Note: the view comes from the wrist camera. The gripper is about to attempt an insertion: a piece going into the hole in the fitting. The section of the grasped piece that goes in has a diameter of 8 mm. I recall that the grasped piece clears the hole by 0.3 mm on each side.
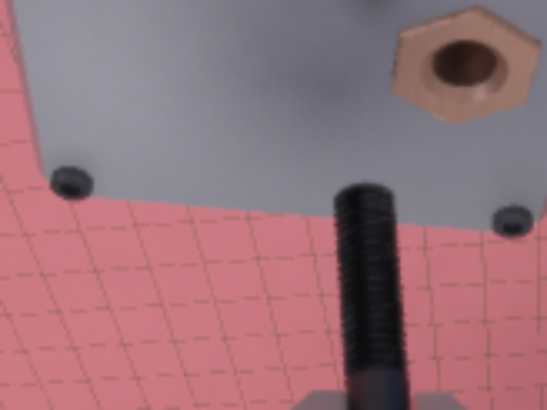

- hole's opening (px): [464, 72]
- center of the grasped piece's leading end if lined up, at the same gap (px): [466, 177]

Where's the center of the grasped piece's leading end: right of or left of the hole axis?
left

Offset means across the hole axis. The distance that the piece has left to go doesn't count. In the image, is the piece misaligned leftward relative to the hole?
Yes
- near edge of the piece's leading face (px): [363, 181]
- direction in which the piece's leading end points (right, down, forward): [-0.06, -0.91, 0.41]
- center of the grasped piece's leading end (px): [363, 197]
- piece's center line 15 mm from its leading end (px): [371, 303]
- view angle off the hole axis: 46°
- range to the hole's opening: 16.5 cm

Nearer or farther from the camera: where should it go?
nearer
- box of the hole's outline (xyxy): [431, 48, 497, 95]
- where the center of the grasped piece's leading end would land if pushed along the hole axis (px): [368, 94]
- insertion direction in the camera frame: [0.04, -0.85, 0.52]
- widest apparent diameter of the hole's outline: 65 px
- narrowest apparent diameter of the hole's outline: 47 px
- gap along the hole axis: 18 mm

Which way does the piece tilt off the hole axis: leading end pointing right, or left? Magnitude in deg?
5° left

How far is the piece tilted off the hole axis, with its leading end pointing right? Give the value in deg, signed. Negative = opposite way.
-5

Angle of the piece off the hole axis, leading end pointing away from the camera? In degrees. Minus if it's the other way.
-7

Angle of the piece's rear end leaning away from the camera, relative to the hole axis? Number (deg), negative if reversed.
+7
